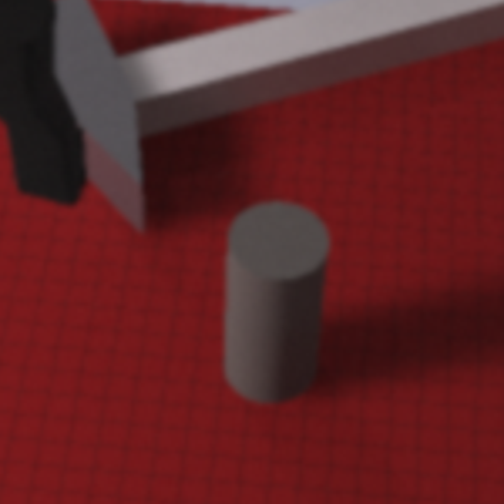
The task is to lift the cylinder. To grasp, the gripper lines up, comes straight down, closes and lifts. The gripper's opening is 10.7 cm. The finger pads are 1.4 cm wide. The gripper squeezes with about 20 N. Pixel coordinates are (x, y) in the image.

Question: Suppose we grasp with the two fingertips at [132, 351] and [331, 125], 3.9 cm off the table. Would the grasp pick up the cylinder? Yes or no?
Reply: No
